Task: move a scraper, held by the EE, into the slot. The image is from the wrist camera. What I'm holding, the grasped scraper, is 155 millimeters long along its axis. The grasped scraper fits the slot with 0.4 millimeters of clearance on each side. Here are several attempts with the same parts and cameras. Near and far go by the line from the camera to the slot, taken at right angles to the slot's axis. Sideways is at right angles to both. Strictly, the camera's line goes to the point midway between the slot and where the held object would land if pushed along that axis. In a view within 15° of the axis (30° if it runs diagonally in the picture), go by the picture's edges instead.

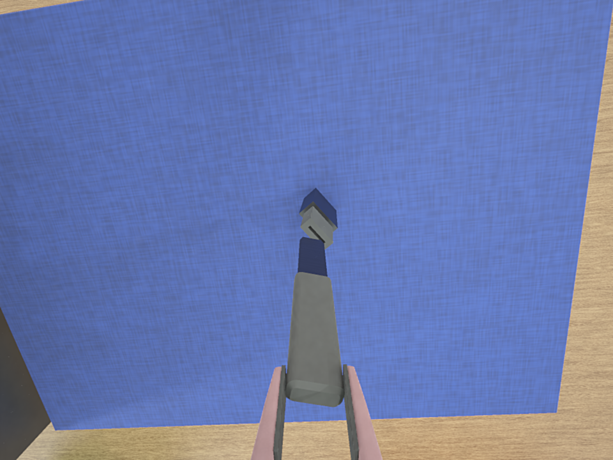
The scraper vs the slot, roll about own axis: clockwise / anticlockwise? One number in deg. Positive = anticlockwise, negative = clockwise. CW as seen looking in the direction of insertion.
+36.1

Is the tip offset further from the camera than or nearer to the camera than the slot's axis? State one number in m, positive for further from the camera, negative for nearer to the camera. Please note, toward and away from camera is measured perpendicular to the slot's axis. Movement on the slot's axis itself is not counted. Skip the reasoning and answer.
-0.0040

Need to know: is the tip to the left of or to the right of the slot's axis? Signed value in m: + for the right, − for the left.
-0.0038

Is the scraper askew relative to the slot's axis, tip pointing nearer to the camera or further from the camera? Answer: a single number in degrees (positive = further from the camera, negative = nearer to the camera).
-3.3

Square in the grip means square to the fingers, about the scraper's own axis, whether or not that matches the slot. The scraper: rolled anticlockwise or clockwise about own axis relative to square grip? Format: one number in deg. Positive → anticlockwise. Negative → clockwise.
-12.8
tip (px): (311, 238)

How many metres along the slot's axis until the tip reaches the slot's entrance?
Can't tell exactly at this size: probably 0.0110 to 0.0420 m. A closer look would settle it.

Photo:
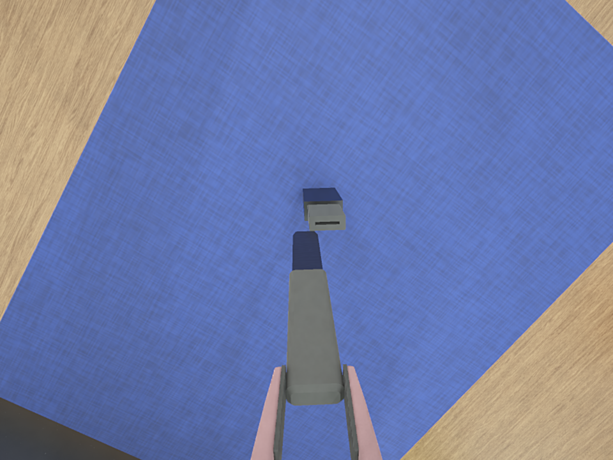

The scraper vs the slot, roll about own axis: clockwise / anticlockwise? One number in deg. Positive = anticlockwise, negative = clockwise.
0.0

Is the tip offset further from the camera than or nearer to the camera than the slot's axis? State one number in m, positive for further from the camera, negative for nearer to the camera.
+0.0003

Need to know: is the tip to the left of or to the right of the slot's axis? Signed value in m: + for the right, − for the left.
-0.0194

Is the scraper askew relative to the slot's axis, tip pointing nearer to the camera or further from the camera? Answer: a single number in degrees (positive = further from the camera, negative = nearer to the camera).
-7.2

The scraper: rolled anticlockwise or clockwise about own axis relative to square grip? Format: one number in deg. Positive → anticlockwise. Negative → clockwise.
-0.2
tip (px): (305, 231)

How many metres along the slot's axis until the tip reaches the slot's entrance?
Can't tell exactly at this size: probably 0.0000 to 0.0280 m. A closer look would settle it.

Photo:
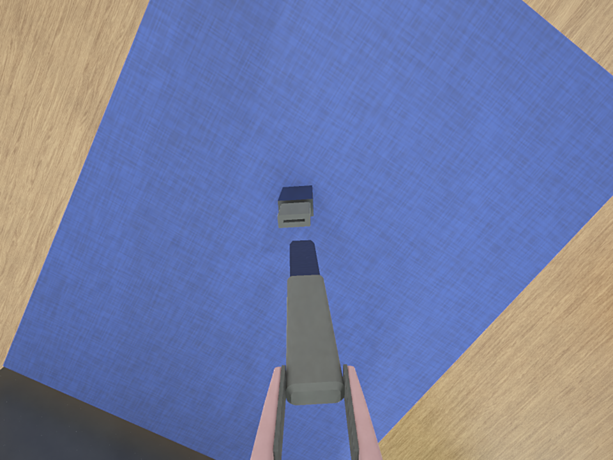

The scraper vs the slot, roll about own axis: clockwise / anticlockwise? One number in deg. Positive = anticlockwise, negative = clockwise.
-2.3

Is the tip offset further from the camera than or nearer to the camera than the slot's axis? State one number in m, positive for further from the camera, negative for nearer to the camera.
+0.0018

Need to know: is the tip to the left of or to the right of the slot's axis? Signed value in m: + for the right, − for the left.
+0.0086

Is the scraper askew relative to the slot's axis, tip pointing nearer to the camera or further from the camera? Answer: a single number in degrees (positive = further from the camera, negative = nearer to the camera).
-1.7

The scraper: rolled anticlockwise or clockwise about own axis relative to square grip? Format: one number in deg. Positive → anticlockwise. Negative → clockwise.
-0.1
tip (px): (301, 240)

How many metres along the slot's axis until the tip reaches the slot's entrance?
Can't tell exactly at this size: probably 0.0330 to 0.0660 m. A closer look would settle it.

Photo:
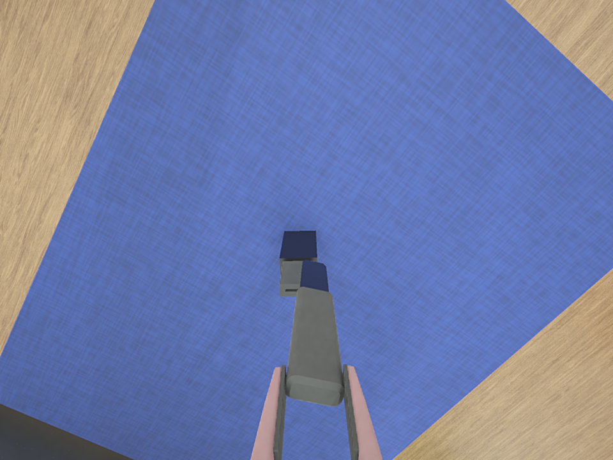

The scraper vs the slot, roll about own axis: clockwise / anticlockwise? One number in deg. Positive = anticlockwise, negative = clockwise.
-13.3

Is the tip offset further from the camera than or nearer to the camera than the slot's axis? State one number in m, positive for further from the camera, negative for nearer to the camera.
-0.0279

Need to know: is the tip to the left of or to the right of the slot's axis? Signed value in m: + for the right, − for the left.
+0.0140

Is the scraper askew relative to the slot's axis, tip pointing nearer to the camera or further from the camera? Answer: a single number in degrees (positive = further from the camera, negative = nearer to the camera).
+7.9

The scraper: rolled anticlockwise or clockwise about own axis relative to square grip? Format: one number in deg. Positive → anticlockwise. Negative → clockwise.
-13.4
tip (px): (314, 262)
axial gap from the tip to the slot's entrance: 0.0005 m

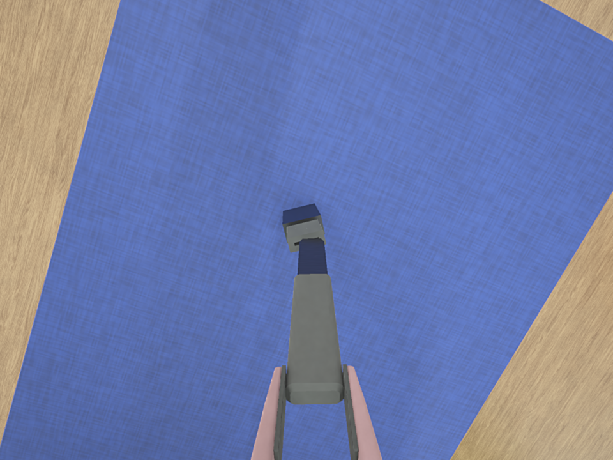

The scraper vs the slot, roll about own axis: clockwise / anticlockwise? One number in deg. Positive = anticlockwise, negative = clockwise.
-11.4

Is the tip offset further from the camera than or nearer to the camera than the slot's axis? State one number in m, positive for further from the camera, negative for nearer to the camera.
-0.0015

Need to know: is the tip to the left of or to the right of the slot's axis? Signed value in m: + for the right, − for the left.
+0.0046

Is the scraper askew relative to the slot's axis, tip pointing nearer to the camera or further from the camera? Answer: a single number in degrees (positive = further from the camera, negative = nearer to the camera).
-7.1

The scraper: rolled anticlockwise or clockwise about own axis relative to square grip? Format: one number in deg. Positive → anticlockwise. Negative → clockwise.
0.0
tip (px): (311, 238)

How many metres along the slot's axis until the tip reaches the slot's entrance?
Can't tell exactly at this size: probably 0.0000 to 0.0190 m. A closer look would settle it.

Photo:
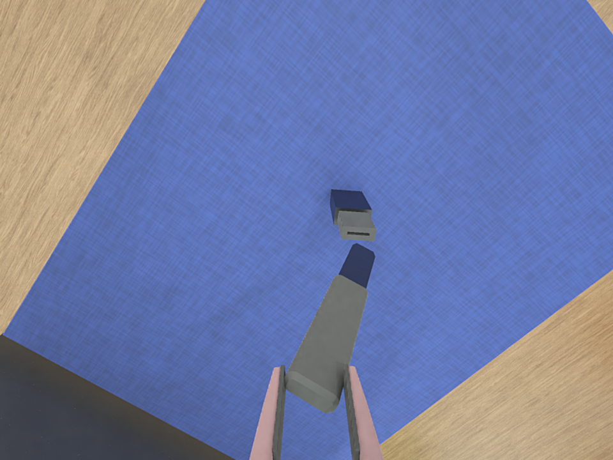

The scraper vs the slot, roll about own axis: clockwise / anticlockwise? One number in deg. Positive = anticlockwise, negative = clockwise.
-19.0

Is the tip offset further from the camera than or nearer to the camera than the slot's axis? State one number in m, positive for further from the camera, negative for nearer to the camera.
-0.0020

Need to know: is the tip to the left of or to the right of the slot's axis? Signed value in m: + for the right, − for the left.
+0.0009

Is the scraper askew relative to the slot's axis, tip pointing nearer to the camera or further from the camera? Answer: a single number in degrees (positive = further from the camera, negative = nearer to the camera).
+8.2

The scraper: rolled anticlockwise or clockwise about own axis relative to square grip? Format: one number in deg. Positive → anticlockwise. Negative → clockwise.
-24.8
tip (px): (364, 247)
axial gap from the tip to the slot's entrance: 0.0349 m

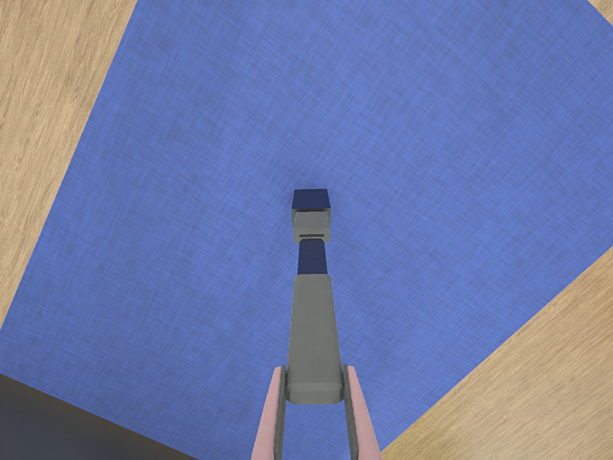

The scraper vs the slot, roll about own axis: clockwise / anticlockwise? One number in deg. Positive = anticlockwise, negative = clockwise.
0.0

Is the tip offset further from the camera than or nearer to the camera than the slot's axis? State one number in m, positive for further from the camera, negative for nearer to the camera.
0.0000

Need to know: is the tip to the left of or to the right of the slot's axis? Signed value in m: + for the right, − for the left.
0.0000

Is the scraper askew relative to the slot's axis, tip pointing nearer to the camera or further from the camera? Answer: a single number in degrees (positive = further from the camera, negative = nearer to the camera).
0.0

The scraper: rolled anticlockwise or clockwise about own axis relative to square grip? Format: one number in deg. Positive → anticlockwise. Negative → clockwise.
0.0
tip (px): (311, 238)
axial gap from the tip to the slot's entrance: 0.0067 m

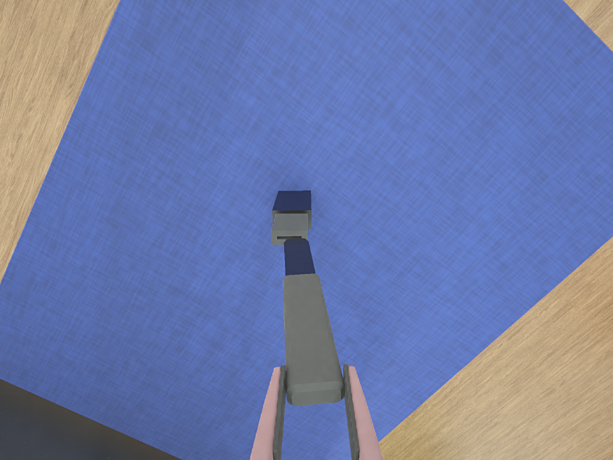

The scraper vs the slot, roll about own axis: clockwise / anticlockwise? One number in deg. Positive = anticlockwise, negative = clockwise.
+1.0

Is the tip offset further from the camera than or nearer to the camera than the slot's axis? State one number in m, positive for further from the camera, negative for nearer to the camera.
-0.0019

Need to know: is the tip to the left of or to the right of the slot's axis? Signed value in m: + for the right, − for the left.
+0.0053

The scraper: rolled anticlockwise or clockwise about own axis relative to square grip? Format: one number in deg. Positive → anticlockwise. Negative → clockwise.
0.0
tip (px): (295, 239)
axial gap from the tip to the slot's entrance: 0.0062 m
